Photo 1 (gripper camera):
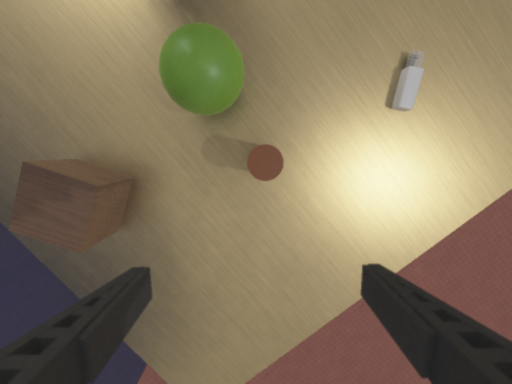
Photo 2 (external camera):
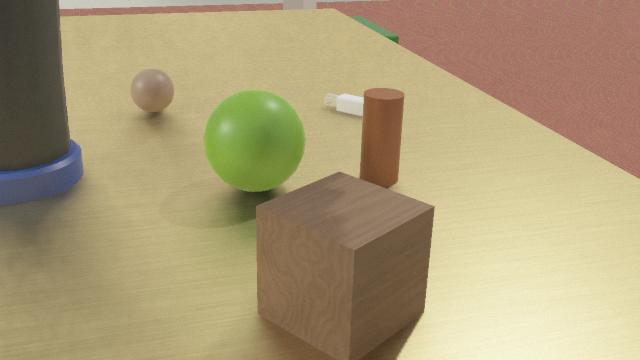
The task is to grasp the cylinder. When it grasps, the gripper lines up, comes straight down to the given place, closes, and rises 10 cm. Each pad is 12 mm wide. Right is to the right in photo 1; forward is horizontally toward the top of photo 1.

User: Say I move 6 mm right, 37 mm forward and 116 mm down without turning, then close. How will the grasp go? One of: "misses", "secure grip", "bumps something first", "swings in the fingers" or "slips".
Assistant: secure grip

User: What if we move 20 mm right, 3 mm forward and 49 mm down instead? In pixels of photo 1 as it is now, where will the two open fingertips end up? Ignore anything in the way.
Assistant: (222, 232) and (359, 230)

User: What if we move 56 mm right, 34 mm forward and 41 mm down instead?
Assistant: (290, 177) and (441, 175)

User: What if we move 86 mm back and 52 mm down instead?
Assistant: (194, 366) and (316, 364)

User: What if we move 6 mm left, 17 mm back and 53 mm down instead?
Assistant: (179, 262) and (310, 260)

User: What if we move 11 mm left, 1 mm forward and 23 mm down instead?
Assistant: (149, 253) and (316, 250)
